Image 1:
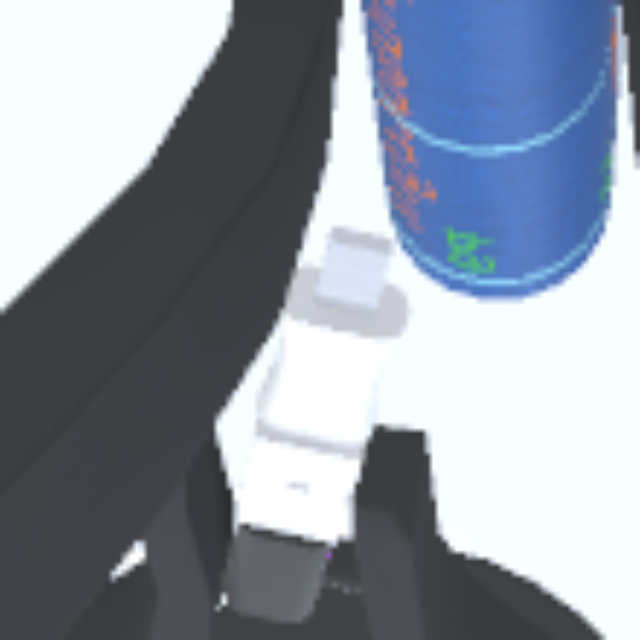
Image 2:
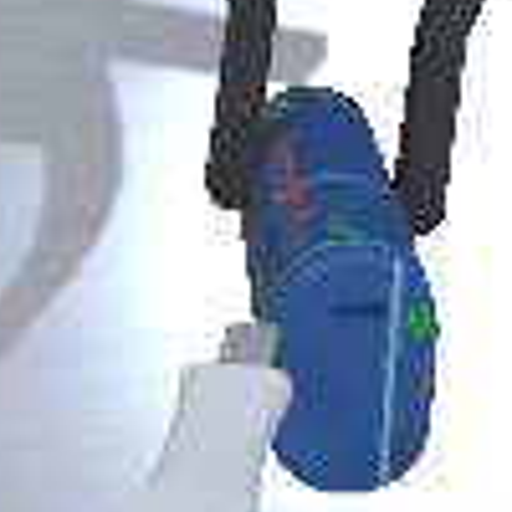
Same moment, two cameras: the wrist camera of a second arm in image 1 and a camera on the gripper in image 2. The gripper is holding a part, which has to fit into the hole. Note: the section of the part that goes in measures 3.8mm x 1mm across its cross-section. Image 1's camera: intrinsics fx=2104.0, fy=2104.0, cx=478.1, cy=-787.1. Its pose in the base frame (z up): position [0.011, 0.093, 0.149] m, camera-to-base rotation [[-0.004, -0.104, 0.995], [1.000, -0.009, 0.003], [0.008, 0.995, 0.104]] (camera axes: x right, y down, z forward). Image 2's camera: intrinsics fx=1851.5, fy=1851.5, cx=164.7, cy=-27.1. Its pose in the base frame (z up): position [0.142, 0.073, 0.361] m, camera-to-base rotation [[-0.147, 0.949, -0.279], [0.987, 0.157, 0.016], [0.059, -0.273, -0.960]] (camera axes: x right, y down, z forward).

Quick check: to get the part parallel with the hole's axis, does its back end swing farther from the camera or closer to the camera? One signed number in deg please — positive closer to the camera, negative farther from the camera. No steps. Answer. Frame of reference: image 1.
5
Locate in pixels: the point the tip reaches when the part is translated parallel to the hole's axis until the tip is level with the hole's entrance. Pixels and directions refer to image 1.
(357, 210)
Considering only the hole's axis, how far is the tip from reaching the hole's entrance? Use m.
0.003 m
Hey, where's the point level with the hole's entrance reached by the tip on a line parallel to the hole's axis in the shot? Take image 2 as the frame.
(251, 309)
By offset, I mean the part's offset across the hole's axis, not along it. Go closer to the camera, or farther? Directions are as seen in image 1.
Closer.
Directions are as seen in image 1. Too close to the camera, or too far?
Too far.
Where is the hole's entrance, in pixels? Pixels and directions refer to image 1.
(498, 225)
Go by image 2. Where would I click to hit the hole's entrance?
(359, 310)
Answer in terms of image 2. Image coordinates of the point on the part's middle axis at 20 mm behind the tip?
(209, 473)
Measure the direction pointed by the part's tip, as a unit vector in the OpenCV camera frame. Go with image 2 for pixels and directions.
[0.19, -0.28, 0.94]
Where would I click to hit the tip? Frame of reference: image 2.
(254, 328)
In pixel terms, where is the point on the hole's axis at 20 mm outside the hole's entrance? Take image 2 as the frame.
(395, 443)
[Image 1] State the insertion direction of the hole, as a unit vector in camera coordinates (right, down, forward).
[-0.04, -0.80, -0.60]
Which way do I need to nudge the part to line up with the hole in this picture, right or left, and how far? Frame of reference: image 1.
Right, 8 mm
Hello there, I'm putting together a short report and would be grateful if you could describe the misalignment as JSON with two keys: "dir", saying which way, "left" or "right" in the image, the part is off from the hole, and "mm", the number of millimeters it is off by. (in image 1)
{"dir": "left", "mm": 8}
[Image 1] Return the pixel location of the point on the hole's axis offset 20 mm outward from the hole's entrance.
(511, 388)
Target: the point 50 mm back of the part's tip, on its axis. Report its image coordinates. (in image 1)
(281, 539)
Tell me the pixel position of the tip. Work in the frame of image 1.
(361, 240)
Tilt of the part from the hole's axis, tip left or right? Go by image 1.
Right
